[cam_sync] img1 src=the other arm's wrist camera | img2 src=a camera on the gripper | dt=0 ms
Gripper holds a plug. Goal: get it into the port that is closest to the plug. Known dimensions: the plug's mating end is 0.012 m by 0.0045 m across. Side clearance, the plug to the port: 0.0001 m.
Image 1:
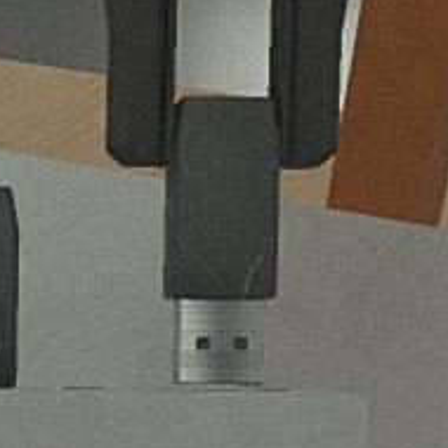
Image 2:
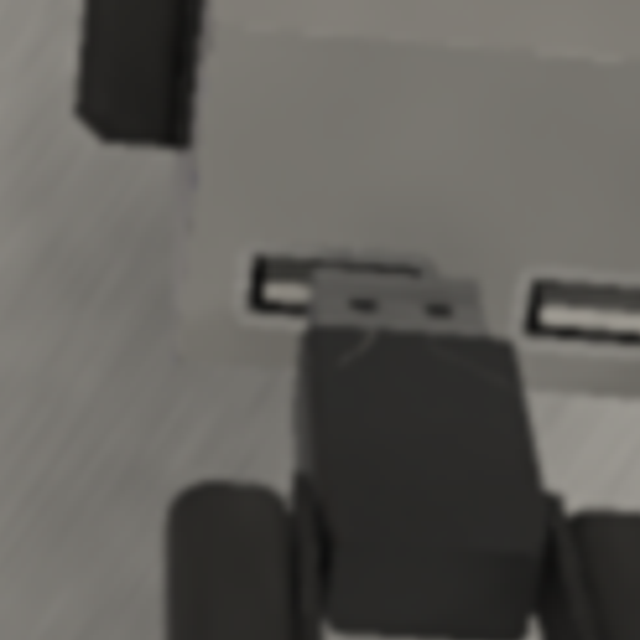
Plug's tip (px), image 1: (217, 384)
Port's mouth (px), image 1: (246, 390)
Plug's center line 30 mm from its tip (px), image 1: (221, 171)
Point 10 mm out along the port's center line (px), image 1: (248, 319)
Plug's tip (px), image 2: (392, 299)
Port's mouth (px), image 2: (333, 290)
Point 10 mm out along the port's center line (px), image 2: (341, 351)
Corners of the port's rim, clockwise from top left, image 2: (252, 253), (423, 267), (414, 326), (245, 312)
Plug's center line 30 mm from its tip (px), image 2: (421, 512)
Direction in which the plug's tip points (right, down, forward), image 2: [0.02, -0.50, 0.87]
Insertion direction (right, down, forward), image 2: [0.02, -0.48, 0.88]
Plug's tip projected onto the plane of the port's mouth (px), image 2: (391, 295)
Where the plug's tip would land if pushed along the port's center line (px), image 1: (217, 390)

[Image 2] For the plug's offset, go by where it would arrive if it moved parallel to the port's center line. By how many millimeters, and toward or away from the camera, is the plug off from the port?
1.0 mm away from the camera.

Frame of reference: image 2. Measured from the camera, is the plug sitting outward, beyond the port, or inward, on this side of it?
Outward

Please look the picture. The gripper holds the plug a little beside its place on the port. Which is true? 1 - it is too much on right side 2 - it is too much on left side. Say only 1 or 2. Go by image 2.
1

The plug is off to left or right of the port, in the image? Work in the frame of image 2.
Right

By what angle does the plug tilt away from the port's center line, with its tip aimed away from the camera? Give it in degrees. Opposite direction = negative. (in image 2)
-2
